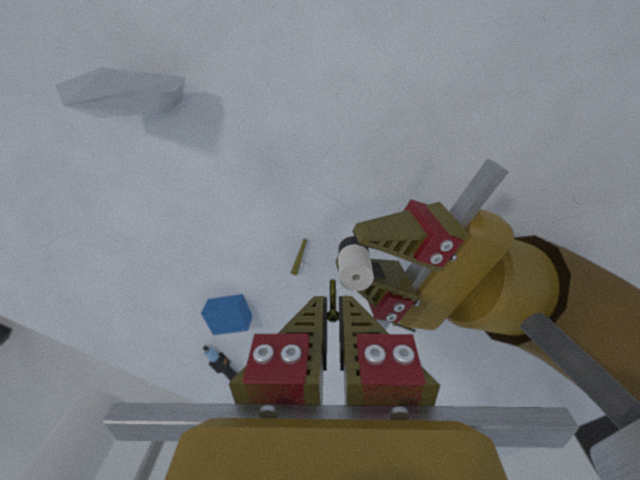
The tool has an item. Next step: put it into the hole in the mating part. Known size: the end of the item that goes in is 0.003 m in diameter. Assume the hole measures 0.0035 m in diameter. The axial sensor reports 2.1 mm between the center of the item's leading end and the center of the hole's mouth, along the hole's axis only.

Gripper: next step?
Tilt the item's tail end 2.8 degrees farther from the camera, pivoting on its tip. Move the item 1.1 cm right. Then push it straight in.
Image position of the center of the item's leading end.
[332, 281]
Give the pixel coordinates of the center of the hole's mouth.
[356, 278]
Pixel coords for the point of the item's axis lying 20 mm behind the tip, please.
[333, 312]
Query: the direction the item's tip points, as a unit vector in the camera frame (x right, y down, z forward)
[0.03, -0.50, 0.87]
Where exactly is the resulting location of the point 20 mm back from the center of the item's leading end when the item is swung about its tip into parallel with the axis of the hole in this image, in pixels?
[332, 314]
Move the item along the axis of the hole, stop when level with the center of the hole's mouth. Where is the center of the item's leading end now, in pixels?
[332, 278]
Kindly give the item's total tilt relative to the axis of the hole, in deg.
2.8 degrees
